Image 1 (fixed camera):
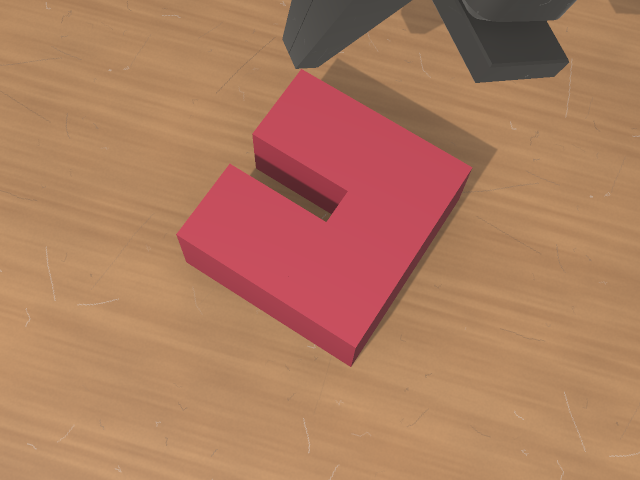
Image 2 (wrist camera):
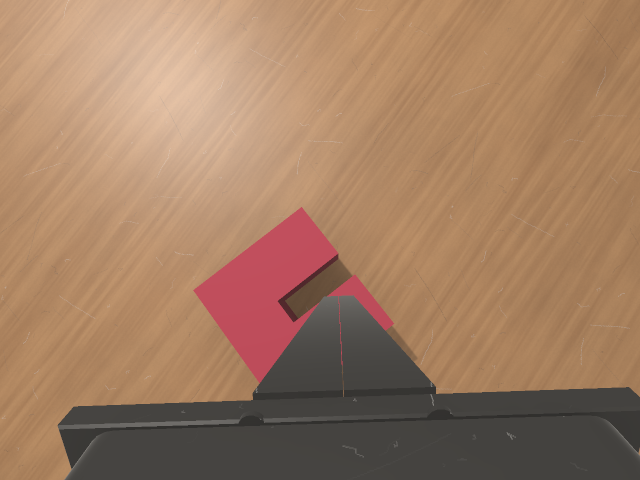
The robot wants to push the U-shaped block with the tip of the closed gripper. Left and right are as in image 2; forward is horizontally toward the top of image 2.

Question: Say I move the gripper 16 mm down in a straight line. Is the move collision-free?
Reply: Yes.
